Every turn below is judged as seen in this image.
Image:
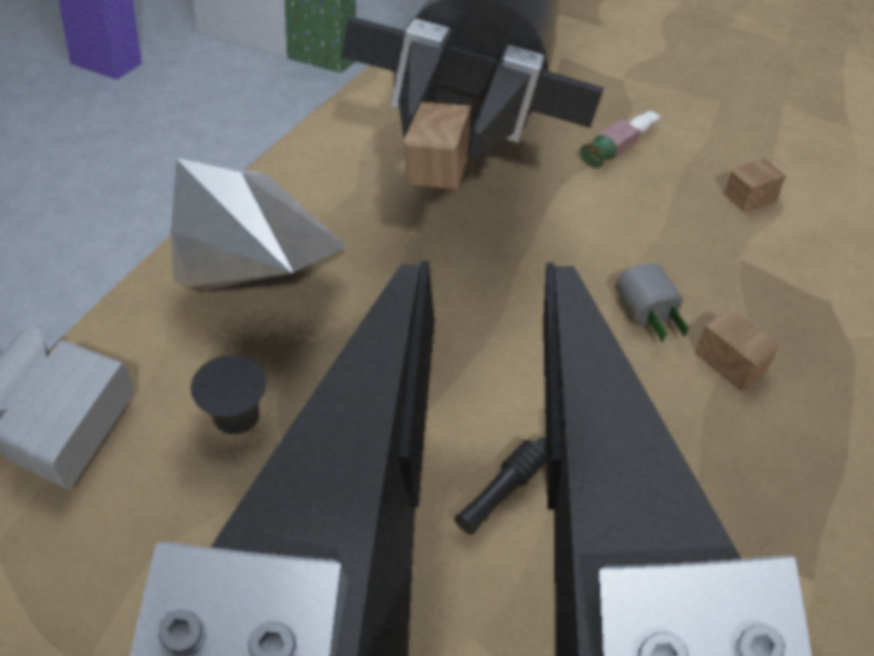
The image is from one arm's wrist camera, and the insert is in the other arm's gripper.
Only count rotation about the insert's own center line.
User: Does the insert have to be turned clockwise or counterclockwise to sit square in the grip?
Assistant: clockwise
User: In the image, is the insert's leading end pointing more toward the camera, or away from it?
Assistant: toward
